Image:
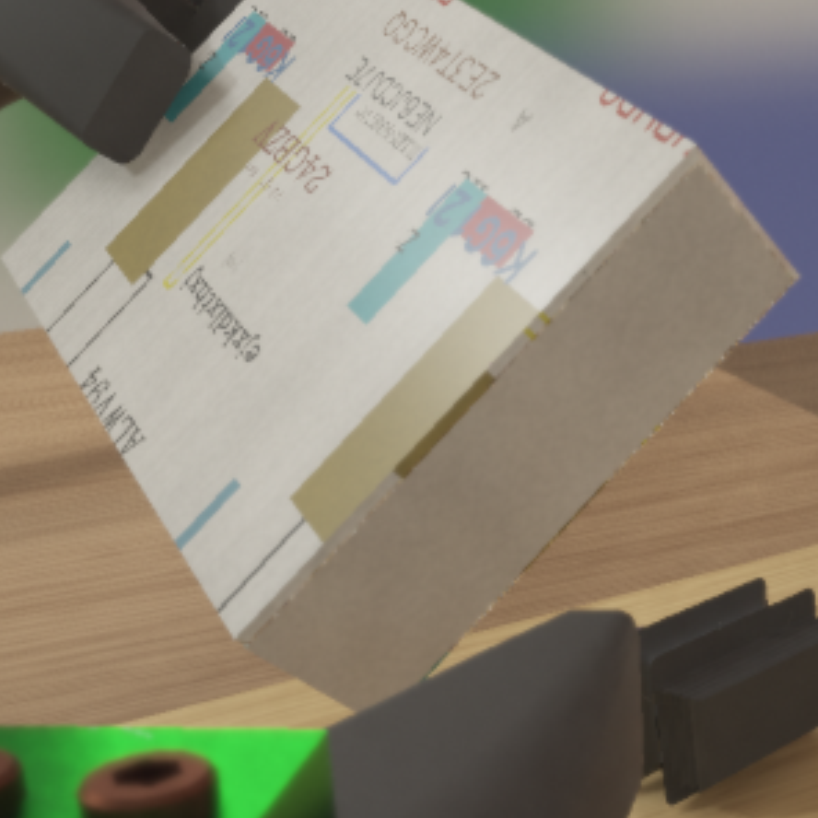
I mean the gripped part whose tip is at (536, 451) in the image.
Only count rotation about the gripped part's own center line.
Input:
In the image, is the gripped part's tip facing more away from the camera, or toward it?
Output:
toward
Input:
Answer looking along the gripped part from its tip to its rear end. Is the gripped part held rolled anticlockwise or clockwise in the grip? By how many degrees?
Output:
clockwise, 11°
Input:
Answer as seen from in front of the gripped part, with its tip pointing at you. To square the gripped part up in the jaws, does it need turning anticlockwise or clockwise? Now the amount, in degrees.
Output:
anticlockwise, 11°
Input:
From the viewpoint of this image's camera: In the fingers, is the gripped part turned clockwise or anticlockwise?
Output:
clockwise
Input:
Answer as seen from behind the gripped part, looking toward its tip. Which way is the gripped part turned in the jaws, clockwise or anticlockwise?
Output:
anticlockwise
